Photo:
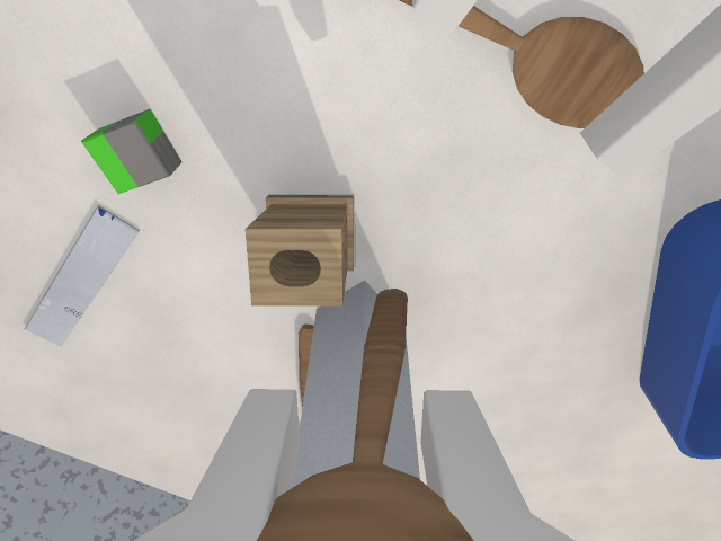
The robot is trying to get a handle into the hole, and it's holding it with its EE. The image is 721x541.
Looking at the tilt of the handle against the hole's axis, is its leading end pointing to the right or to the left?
right
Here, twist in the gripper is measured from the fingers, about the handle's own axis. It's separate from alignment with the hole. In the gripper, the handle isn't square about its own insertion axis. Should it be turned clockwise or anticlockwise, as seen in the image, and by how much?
clockwise, 4°
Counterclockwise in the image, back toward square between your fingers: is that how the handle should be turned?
No
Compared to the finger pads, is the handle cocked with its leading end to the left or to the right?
right
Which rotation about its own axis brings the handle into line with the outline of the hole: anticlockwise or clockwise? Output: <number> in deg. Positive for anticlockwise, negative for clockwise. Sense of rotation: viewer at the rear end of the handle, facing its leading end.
-4
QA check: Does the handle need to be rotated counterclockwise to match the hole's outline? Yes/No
No
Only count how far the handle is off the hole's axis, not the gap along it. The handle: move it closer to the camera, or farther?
Closer
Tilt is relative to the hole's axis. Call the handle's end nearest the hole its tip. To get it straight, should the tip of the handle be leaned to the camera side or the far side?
Lean it 2° to the camera side.
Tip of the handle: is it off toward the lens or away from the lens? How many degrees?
Away from the lens, 2°
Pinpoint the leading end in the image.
(392, 293)
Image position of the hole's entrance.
(295, 268)
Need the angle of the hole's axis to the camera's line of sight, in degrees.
20°
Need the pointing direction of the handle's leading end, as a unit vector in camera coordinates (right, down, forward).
[0.11, -0.27, 0.96]
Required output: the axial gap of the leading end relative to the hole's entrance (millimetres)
2.5 mm
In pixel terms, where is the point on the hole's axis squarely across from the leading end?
(293, 271)
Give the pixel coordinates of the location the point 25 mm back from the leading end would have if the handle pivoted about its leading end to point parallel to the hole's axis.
(398, 335)
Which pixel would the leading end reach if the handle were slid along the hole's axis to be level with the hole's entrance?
(392, 290)
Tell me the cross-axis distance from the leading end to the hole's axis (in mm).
27.2 mm
